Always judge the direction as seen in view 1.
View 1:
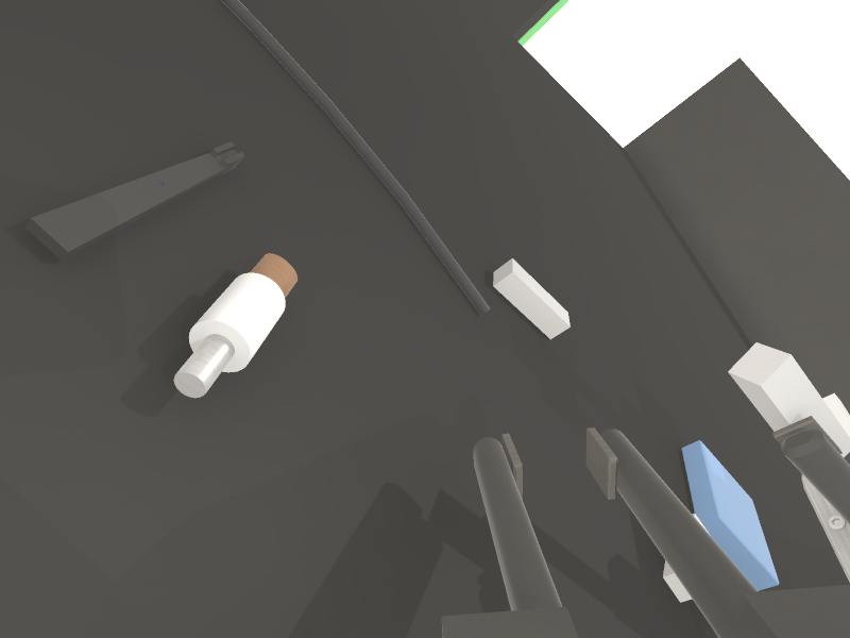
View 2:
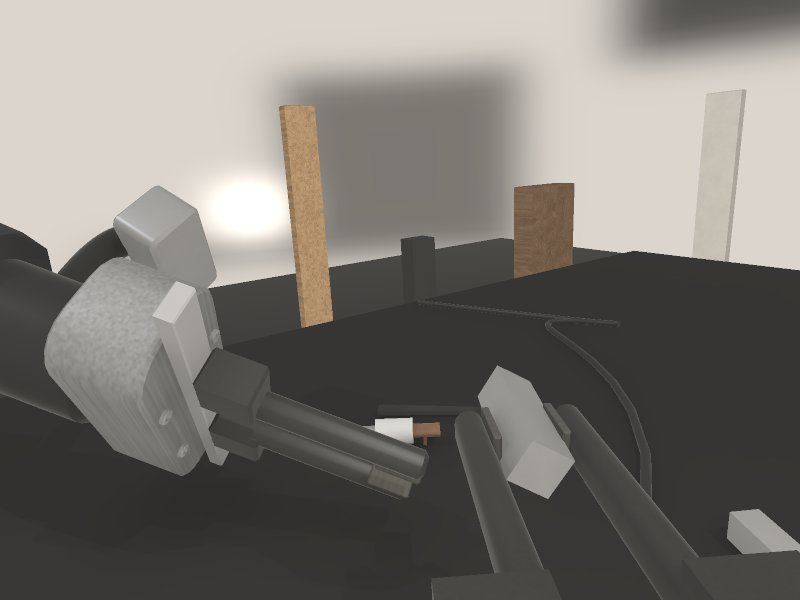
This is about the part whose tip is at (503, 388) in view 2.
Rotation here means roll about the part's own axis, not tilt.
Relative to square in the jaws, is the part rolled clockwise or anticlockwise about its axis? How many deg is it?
31° anticlockwise
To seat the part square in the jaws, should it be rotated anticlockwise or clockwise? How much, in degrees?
31° clockwise
